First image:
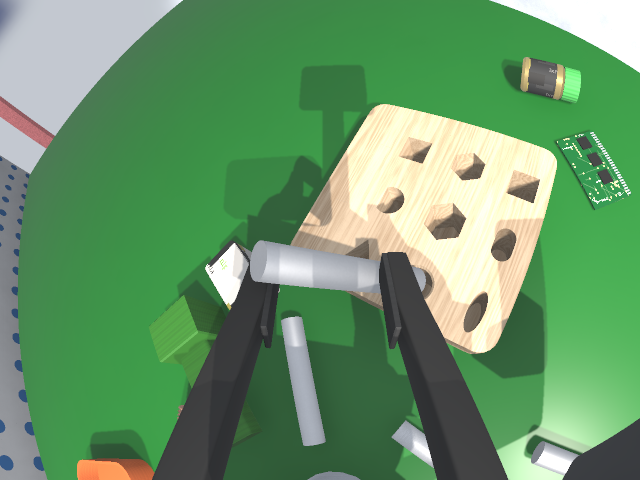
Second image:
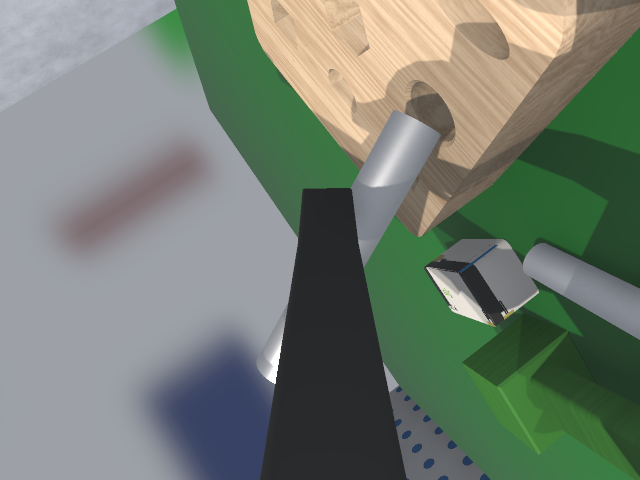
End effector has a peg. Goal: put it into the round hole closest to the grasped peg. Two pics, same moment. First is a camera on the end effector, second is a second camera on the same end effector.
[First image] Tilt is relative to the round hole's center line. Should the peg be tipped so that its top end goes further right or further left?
right
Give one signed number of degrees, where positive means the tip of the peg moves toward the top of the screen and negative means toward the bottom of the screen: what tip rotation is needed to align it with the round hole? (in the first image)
-3.8
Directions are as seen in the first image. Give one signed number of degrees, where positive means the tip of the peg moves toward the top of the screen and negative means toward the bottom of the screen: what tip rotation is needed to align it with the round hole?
-3.8
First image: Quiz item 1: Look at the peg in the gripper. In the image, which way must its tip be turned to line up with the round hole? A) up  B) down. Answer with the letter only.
B
